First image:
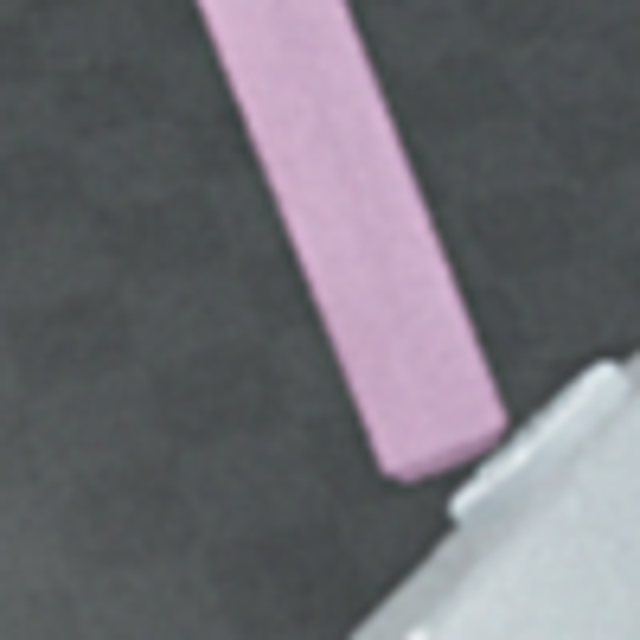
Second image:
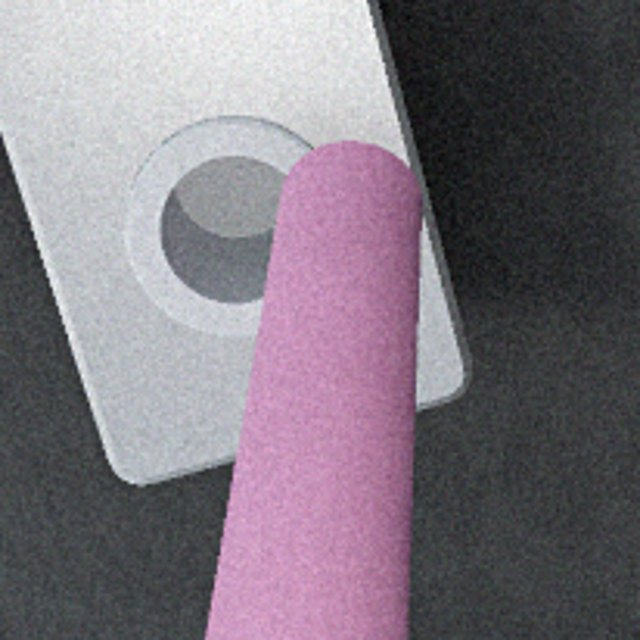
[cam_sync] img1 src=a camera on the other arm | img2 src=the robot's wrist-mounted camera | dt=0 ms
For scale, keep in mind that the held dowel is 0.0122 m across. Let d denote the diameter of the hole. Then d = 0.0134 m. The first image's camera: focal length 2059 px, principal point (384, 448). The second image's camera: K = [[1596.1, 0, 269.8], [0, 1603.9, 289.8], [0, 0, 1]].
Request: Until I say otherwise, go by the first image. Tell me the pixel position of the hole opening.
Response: (527, 436)
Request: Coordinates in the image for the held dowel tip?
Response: (451, 461)
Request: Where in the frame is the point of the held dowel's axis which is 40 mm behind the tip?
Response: (296, 64)
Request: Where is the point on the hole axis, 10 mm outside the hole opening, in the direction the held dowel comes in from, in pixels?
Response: (451, 355)
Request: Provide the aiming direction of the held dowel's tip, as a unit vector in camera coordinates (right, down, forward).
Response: [0.36, 0.93, 0.03]
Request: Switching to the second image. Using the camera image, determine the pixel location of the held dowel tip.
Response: (352, 193)
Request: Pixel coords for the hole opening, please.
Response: (235, 230)
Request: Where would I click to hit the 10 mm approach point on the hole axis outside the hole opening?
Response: (234, 256)
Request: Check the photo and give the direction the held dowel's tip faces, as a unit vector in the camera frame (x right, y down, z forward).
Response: [0.10, -0.58, 0.81]
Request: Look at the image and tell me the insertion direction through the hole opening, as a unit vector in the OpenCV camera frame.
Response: [-0.01, -0.25, 0.97]
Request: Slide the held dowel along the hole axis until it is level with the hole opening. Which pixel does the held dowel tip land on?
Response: (350, 188)
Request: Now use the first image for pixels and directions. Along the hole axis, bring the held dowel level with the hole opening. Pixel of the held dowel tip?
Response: (470, 481)
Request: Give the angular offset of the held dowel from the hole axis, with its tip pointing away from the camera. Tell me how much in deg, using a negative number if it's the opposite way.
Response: 0
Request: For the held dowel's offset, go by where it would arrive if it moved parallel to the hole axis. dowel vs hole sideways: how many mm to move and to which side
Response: 6.7 mm, right
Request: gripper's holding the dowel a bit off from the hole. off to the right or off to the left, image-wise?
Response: to the left
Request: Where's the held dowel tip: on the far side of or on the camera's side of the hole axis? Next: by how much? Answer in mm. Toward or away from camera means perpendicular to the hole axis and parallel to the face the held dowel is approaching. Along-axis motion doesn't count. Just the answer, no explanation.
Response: far side, 8.6 mm
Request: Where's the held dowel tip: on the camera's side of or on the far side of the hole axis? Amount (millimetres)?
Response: far side, 8.6 mm
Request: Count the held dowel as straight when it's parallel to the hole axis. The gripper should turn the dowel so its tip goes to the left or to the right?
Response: So the tip goes to the right.
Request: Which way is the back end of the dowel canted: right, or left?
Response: It's canted right.
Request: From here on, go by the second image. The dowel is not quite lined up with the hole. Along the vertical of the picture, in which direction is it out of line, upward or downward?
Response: Upward
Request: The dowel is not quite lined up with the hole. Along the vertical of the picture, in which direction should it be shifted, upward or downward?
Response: Downward
